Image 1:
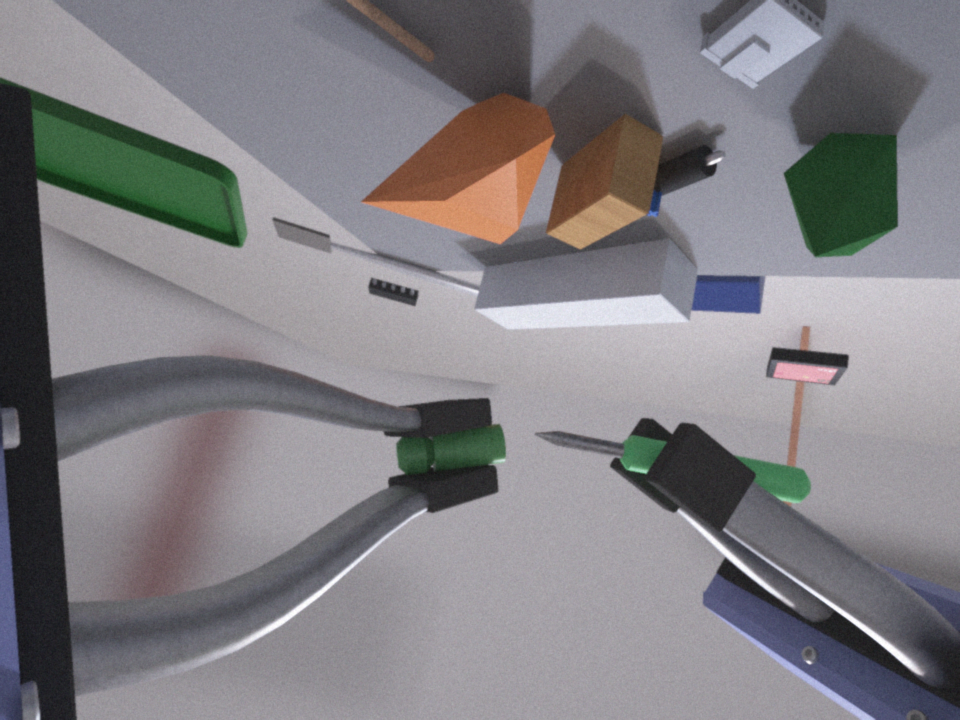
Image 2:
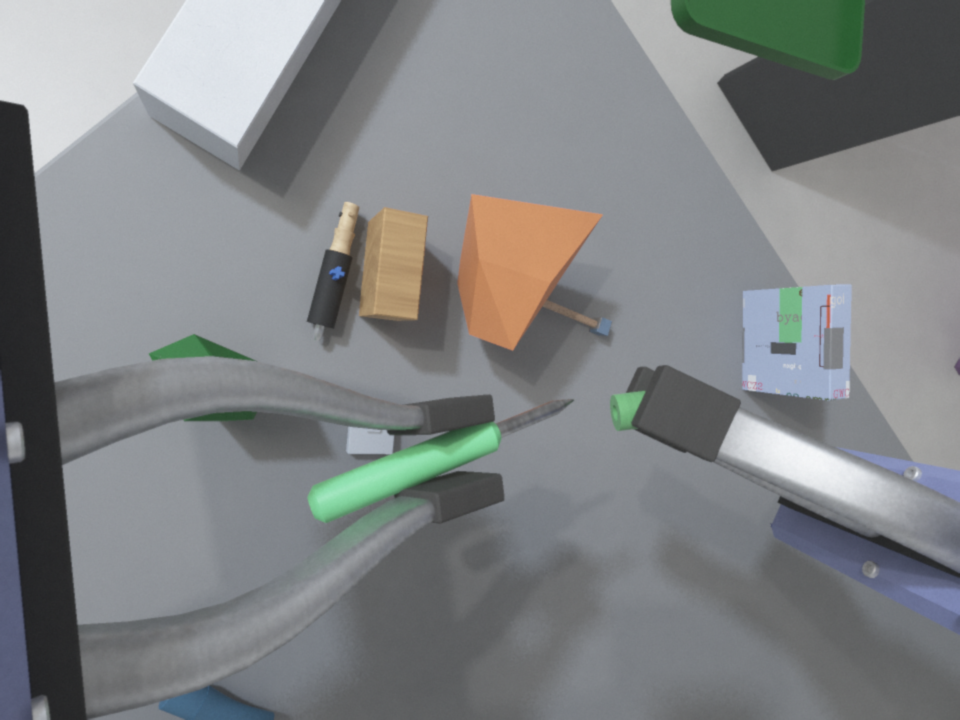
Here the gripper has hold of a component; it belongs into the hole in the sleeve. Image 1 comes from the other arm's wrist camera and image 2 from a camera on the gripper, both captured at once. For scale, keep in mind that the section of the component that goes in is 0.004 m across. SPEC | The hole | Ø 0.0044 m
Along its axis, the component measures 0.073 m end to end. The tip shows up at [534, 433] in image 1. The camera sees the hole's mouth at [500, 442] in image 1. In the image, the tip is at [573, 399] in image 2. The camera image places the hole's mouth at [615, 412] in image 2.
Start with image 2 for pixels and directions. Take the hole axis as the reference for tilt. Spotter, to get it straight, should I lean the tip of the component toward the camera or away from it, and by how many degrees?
Toward the camera, 16°

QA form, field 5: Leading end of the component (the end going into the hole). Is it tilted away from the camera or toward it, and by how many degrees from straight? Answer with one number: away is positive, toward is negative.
16°

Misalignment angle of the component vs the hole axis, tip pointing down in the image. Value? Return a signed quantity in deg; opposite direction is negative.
-14

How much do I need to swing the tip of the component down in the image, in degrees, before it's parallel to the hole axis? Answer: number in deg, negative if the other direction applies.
14

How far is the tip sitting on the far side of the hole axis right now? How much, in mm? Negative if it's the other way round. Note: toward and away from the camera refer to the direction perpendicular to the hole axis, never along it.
0
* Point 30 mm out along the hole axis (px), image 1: [608, 429]
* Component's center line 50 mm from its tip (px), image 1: [719, 470]
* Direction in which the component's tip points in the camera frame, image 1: [-0.98, -0.19, 0.04]
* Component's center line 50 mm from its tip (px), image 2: [402, 470]
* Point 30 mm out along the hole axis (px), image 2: [506, 426]
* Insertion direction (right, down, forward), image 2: [0.99, -0.12, 0.02]
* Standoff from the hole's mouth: 11 mm
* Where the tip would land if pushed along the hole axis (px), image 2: [612, 395]
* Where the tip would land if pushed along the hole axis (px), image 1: [496, 438]

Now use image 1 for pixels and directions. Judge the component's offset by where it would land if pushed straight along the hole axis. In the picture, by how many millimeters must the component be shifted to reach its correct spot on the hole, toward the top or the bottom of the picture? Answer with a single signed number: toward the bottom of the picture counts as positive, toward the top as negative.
+1 mm

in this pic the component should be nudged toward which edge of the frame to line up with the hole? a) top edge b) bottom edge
b

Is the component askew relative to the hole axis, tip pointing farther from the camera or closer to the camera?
Farther

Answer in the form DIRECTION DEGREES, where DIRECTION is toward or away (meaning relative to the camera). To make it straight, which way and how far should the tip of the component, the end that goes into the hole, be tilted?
toward 11
